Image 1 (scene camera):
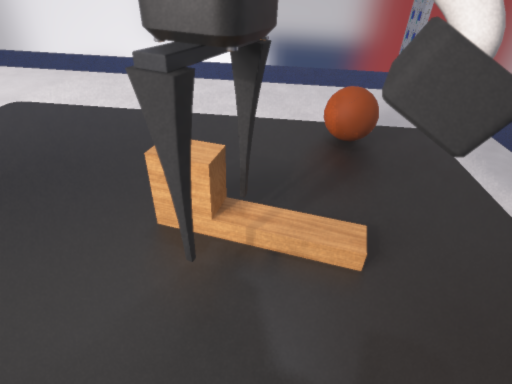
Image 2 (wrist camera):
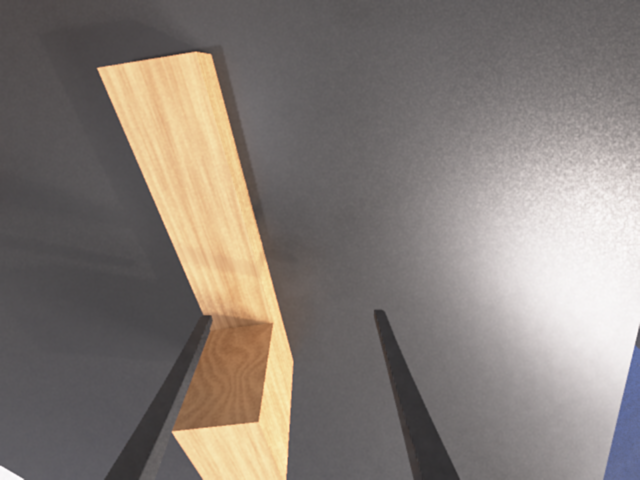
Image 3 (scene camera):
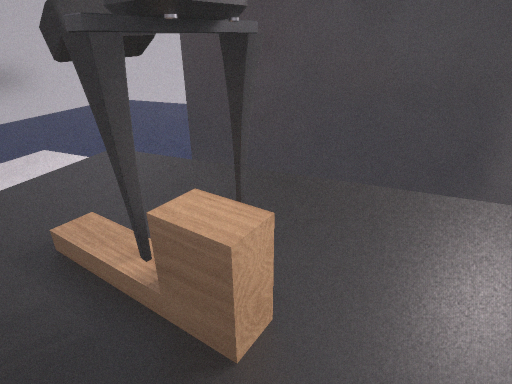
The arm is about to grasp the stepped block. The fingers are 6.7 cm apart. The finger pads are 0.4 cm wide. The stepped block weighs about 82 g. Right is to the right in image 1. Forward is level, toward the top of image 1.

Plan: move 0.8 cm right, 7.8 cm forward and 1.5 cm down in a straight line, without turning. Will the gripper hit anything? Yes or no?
Yes
